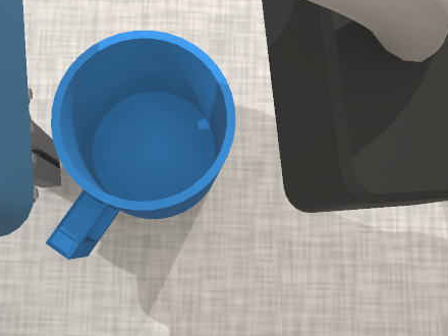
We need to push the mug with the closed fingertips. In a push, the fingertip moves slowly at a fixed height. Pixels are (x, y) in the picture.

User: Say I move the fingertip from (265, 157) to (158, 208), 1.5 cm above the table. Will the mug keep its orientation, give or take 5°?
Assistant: No
